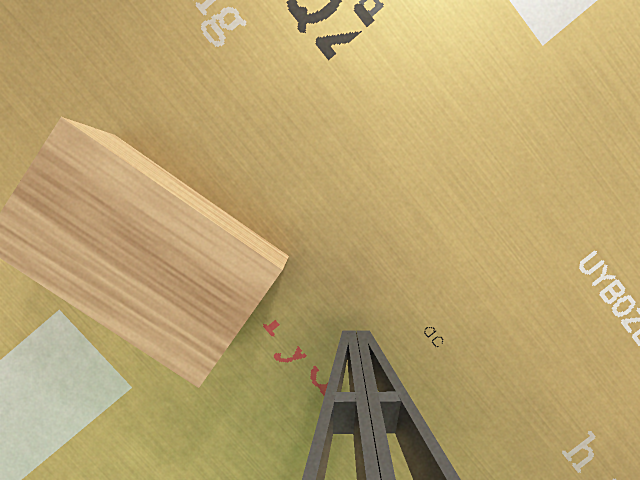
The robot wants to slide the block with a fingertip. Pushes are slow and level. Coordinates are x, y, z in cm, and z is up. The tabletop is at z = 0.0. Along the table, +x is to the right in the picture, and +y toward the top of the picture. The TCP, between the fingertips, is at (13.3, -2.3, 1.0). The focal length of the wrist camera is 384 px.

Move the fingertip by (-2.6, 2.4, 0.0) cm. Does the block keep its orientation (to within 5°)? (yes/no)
no

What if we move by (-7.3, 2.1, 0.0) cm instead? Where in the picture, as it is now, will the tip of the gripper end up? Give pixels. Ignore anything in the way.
(41, 252)
